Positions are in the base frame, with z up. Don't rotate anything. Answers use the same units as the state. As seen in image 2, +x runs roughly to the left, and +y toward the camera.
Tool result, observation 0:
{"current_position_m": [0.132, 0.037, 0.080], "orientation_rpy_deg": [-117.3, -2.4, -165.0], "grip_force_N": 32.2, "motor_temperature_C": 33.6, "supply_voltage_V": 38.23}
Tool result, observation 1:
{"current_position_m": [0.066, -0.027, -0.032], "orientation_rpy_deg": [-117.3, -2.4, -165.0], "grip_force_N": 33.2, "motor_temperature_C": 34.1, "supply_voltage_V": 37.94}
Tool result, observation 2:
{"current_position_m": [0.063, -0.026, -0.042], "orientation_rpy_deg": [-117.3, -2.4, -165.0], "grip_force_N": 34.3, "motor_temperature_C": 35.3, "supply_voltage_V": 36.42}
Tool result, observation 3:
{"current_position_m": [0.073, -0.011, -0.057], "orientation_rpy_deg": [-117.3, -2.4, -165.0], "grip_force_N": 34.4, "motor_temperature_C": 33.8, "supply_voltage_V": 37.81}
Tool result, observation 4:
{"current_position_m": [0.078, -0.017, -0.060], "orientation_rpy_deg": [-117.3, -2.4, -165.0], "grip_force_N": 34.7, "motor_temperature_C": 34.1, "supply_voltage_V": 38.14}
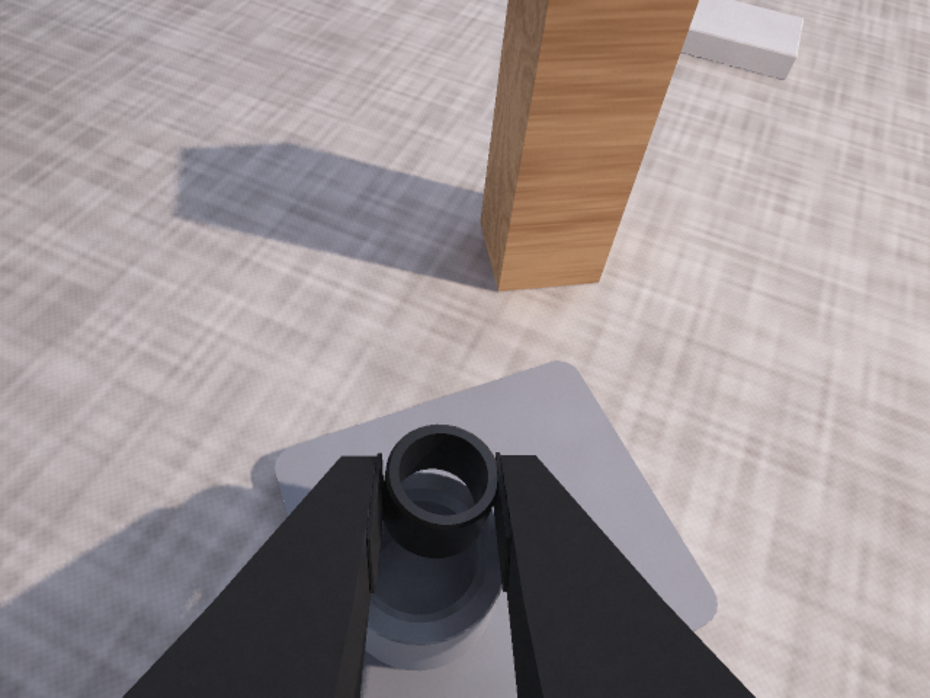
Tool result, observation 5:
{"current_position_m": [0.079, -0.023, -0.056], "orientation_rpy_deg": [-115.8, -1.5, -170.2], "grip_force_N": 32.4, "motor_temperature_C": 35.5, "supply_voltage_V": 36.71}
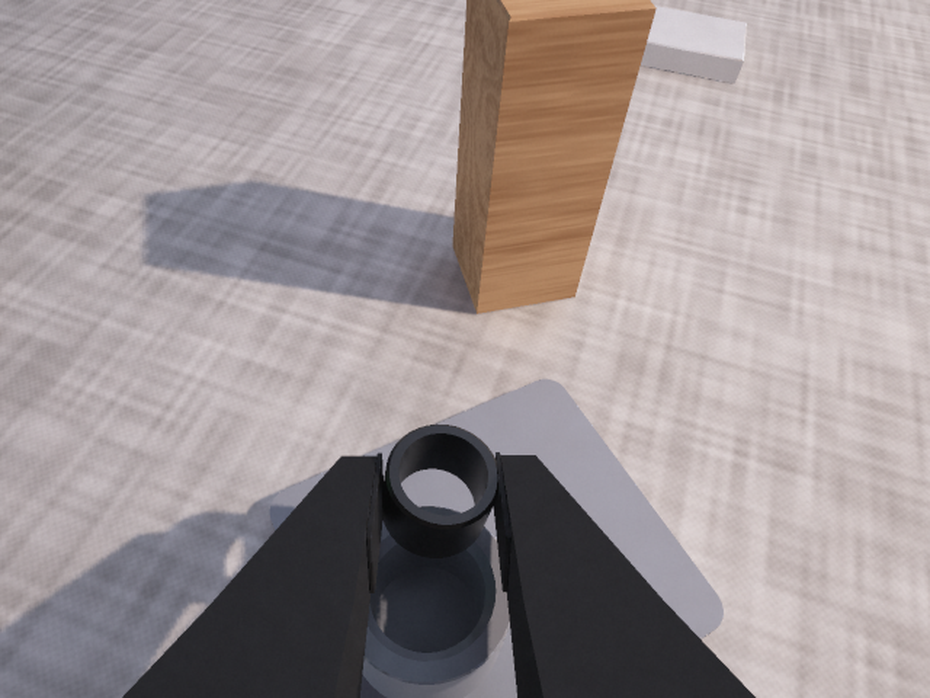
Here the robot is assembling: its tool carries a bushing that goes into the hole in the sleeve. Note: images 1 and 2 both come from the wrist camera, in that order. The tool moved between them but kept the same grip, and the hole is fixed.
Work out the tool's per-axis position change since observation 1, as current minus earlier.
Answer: [0.013, 0.004, -0.024]

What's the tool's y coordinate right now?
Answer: -0.023 m

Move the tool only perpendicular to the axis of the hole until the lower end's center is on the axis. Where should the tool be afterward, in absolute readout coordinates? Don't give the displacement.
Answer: [0.078, -0.008, -0.056]
